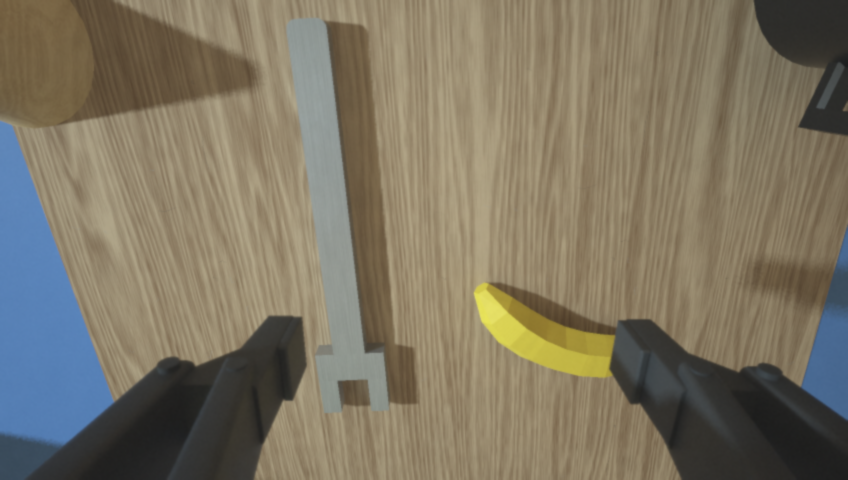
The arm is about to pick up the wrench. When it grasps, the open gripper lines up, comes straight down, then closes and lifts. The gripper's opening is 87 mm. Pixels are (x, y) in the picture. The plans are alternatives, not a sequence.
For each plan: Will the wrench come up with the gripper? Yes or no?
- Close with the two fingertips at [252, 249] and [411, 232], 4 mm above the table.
Yes
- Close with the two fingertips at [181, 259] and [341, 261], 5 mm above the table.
No
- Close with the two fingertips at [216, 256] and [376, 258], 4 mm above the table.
Yes
